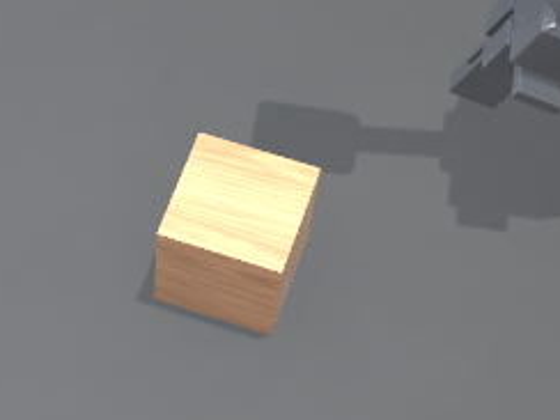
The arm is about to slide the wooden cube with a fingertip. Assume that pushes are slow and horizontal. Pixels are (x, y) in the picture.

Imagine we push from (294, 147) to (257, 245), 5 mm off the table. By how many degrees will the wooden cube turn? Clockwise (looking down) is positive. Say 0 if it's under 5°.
23
